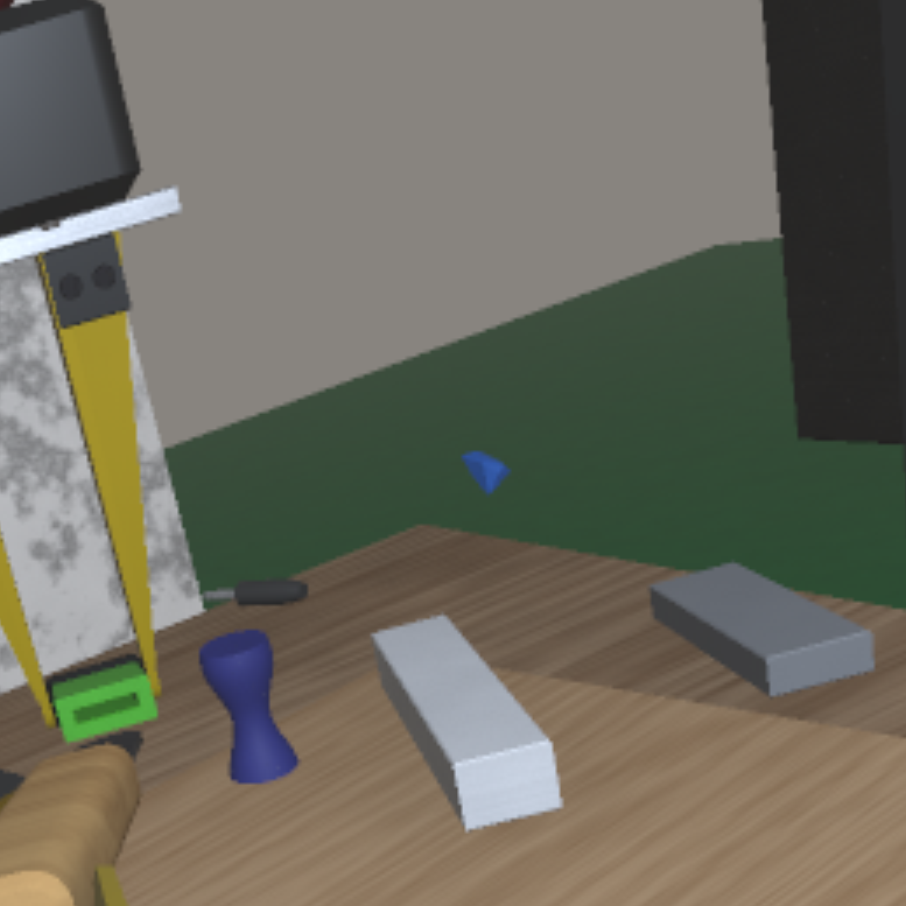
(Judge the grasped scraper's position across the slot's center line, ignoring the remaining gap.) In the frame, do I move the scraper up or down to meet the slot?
up
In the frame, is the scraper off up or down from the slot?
down
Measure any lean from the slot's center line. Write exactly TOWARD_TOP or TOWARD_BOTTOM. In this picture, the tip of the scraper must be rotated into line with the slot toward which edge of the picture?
TOWARD_BOTTOM
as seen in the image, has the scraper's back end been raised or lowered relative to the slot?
it's been lowered.
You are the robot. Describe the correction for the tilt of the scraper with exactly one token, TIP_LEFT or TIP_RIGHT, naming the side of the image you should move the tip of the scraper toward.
TIP_LEFT
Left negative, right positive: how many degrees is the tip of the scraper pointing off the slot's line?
11°
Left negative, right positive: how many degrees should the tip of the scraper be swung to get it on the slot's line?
-11°
